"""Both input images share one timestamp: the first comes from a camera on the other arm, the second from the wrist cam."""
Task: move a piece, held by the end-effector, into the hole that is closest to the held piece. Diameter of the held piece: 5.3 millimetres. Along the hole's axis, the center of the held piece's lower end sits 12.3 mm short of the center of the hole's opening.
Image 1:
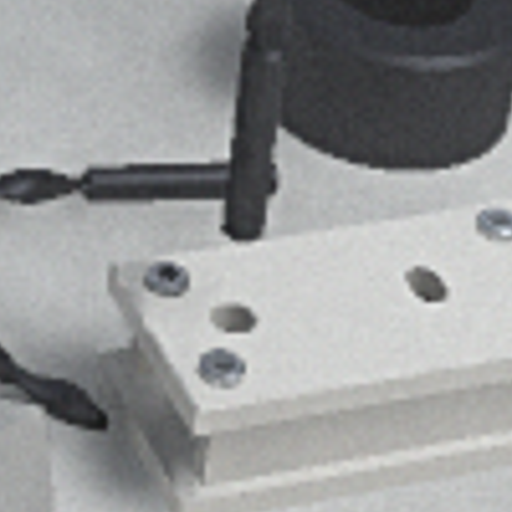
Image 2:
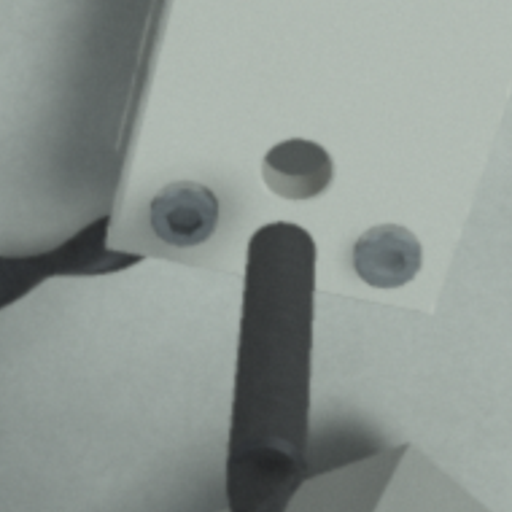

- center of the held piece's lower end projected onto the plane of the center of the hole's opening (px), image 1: (229,309)
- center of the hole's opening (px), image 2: (296,171)
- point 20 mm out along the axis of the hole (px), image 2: (301,309)
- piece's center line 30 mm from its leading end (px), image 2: (264,495)
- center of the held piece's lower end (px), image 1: (242,233)
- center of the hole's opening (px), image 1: (233,317)
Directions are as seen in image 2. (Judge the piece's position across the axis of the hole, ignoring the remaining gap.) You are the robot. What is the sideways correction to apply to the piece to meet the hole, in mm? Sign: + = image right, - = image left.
+1.3 mm
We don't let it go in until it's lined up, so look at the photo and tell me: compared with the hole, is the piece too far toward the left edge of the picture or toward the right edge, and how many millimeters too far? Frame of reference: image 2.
Toward the left edge, 1.3 mm
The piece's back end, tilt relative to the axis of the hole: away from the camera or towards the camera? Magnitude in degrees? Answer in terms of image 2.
0°
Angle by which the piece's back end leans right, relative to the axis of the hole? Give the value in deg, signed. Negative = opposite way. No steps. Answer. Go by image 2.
-3
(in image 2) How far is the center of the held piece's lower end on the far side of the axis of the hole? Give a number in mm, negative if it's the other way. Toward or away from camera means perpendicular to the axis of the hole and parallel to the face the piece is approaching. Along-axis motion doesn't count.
-0.6
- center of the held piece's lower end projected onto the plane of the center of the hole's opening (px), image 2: (280,165)
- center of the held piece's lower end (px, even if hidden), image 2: (282,247)
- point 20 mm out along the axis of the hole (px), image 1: (253,191)
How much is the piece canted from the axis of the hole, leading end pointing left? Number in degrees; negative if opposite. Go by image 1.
-2
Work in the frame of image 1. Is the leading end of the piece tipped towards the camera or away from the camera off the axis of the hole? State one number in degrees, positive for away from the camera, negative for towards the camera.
-2
